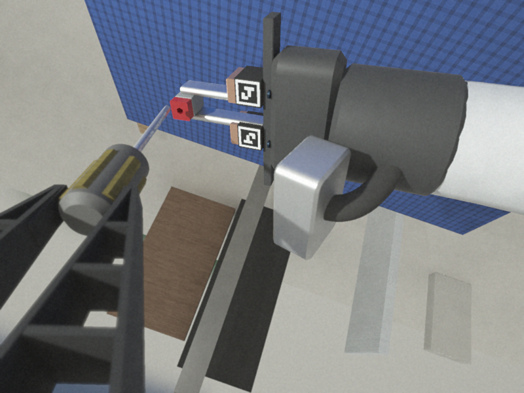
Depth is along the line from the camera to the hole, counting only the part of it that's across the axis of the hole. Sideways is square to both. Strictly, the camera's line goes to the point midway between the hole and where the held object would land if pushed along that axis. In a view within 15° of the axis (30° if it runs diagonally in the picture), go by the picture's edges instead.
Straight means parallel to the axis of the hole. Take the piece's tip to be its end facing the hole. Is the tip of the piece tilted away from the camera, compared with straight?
Yes
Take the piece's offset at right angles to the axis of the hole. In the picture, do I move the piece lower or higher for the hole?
Move it lower in the picture.
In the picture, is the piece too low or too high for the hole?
It's too high in the picture.
